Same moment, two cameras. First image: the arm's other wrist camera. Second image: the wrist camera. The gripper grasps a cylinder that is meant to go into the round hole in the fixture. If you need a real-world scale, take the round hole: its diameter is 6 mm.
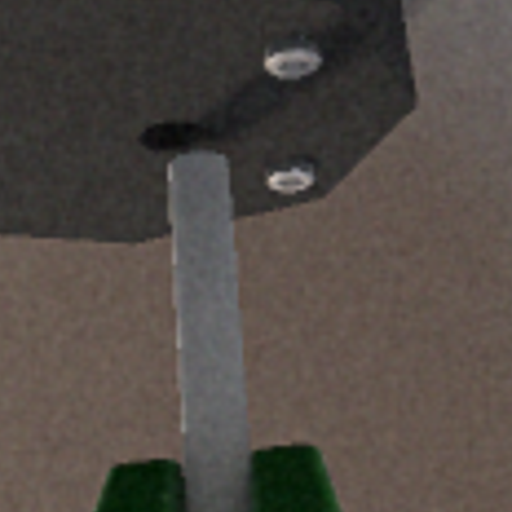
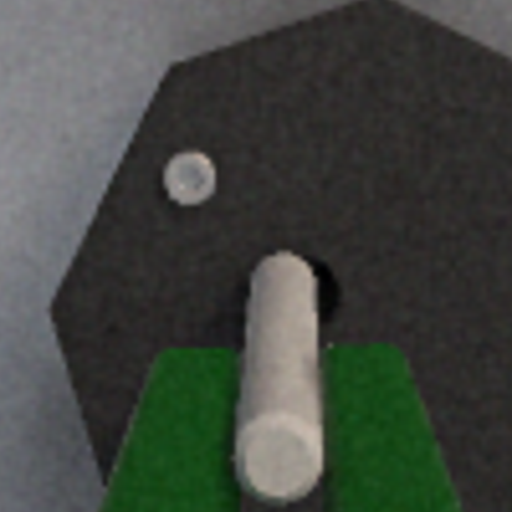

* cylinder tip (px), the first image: [197, 157]
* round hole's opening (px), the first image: [173, 137]
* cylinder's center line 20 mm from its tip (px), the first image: [211, 375]
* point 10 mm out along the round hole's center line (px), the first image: [179, 240]
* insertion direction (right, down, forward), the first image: [-0.08, -0.82, 0.57]
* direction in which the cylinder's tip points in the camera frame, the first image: [-0.08, -0.82, 0.57]
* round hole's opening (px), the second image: [305, 295]
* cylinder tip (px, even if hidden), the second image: [283, 284]
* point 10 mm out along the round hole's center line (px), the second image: [306, 326]
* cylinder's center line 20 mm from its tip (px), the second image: [281, 352]
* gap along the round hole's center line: 1.7 mm
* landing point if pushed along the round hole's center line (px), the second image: [283, 279]
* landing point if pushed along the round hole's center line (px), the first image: [196, 141]
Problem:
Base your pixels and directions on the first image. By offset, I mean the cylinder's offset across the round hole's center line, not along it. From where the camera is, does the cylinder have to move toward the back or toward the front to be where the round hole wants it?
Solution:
front
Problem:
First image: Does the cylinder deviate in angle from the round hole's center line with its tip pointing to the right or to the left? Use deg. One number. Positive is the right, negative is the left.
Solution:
0
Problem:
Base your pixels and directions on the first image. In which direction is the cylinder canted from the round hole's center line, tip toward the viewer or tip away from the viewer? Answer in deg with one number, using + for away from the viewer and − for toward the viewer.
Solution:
0
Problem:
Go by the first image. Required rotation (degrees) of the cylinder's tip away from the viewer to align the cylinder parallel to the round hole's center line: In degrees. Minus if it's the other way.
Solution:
0
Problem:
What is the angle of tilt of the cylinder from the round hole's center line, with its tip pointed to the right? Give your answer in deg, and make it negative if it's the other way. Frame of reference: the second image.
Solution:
0
